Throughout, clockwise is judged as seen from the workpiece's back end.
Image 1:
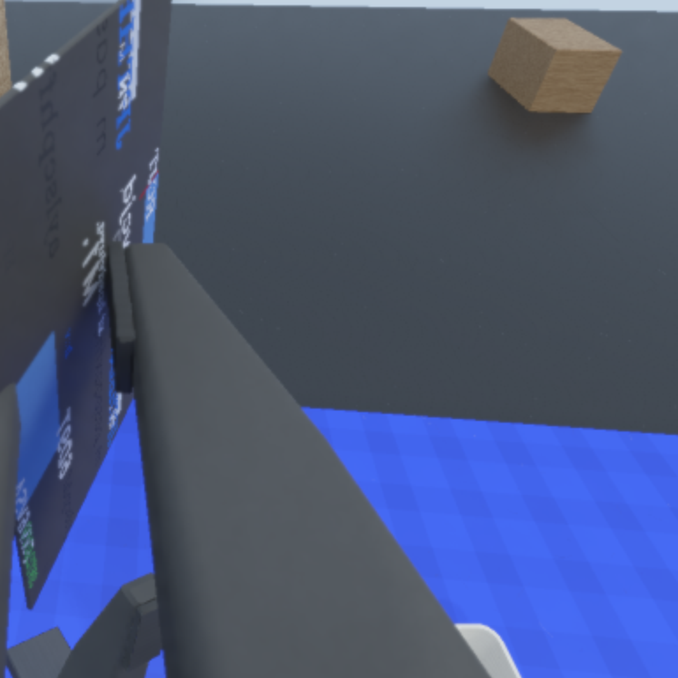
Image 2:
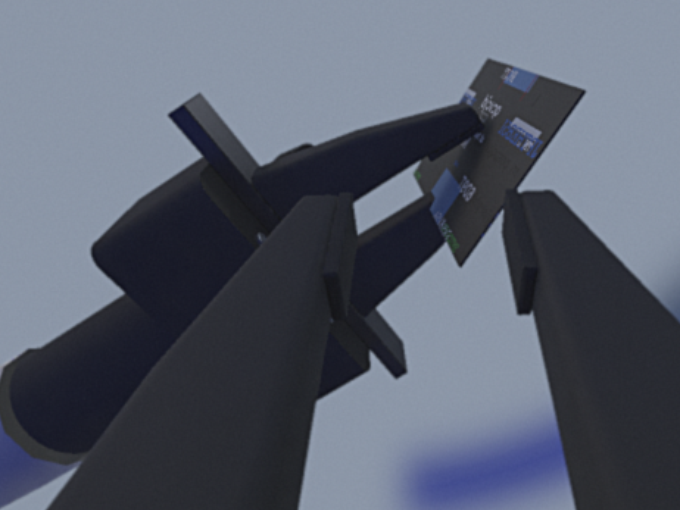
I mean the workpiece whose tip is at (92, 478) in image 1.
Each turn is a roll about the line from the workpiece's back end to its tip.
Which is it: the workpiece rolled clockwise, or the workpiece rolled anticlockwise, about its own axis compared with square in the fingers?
Clockwise
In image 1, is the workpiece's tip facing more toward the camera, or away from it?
Away
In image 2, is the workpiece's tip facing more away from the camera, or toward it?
Toward
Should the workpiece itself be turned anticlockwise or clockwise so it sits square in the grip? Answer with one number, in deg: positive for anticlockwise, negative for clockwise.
25
